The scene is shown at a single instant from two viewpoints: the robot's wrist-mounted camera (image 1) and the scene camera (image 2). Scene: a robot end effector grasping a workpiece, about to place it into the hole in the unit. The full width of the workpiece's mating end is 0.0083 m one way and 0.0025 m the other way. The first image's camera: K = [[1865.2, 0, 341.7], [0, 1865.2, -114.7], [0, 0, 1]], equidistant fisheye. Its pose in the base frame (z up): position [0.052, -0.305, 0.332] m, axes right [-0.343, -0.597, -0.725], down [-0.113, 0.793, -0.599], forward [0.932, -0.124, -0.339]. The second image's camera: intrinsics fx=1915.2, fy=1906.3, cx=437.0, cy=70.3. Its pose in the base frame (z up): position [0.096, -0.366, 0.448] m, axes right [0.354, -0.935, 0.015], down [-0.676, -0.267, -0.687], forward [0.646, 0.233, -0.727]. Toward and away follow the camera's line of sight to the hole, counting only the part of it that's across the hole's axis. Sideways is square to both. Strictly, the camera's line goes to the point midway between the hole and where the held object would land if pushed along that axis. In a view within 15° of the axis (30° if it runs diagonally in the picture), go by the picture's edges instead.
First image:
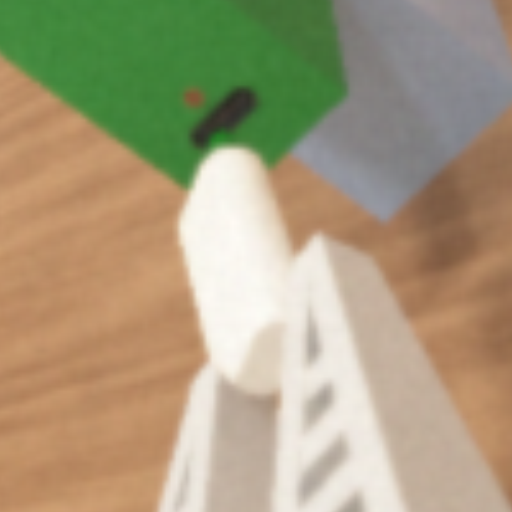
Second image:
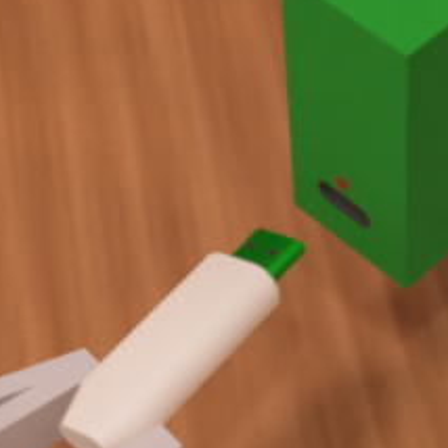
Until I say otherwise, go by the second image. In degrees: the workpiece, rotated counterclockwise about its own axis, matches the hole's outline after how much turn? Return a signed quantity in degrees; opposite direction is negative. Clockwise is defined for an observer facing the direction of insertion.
-20
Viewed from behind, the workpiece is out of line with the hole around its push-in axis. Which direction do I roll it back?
Clockwise
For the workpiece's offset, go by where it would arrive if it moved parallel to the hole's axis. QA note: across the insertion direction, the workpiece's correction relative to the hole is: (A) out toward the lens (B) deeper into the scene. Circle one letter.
B
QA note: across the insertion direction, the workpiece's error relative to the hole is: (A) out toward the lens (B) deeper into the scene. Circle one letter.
A
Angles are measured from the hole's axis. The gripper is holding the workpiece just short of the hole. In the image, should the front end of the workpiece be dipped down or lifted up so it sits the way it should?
down
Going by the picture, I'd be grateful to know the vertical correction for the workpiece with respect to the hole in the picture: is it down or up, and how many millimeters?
Down, 1.3 mm
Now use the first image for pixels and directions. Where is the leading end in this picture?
(212, 165)
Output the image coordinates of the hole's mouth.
(224, 118)
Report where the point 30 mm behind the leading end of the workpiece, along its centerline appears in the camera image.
(257, 321)
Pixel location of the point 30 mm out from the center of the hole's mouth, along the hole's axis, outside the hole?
(235, 284)
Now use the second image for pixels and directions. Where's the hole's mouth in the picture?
(343, 204)
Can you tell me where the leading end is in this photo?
(281, 239)
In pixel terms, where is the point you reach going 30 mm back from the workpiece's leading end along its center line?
(119, 406)
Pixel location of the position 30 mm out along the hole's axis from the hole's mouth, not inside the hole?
(165, 344)
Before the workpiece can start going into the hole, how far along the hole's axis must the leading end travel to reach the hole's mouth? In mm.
10.2 mm
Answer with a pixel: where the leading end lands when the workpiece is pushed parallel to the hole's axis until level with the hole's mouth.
(340, 193)
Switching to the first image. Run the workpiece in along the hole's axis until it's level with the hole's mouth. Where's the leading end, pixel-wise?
(209, 114)
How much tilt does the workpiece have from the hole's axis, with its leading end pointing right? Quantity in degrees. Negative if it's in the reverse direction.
-6
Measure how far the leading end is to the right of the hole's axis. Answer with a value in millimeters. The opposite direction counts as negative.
-1.5
